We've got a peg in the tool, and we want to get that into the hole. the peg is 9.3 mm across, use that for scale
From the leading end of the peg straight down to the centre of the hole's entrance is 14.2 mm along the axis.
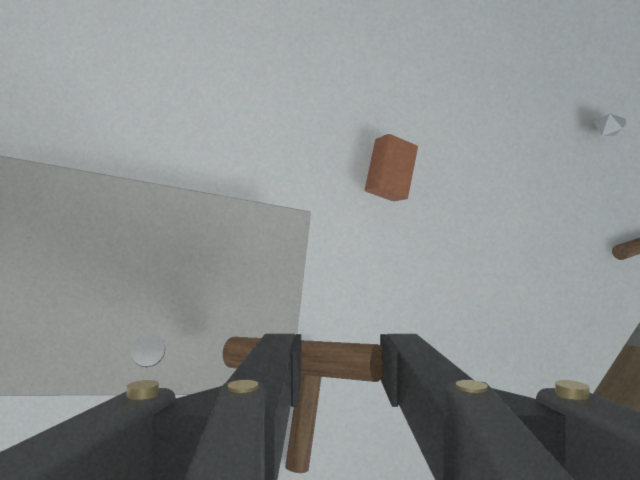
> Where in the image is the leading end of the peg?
(232, 352)

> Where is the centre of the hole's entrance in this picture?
(148, 350)

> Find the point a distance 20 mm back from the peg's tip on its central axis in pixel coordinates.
(287, 356)

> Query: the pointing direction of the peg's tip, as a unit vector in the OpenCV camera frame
[-0.87, 0.06, 0.49]

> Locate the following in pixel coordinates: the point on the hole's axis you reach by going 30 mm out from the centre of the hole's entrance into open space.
(159, 373)

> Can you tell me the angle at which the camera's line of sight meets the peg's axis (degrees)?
50

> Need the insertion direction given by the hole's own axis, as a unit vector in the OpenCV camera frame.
[-0.43, 0.03, 0.90]

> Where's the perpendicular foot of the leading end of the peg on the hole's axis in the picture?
(153, 360)

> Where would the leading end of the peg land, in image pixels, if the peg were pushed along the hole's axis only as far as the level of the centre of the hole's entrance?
(221, 344)

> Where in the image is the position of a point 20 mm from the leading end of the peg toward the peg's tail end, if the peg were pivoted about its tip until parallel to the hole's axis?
(252, 366)

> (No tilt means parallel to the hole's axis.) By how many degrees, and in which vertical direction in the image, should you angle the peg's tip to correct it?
3° up

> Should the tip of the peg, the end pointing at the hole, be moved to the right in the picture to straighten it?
Yes

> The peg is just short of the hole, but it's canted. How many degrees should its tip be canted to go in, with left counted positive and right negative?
-35°

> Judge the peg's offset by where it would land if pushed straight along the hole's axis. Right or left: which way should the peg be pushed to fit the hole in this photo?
It should be pushed to the left.

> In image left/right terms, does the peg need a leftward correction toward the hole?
Yes
